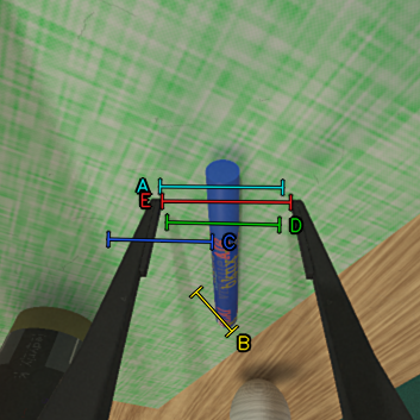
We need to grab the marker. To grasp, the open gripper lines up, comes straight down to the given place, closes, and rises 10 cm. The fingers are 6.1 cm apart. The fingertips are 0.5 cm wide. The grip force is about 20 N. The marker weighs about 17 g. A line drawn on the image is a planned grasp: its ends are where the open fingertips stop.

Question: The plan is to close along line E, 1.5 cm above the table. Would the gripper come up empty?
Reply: Yes
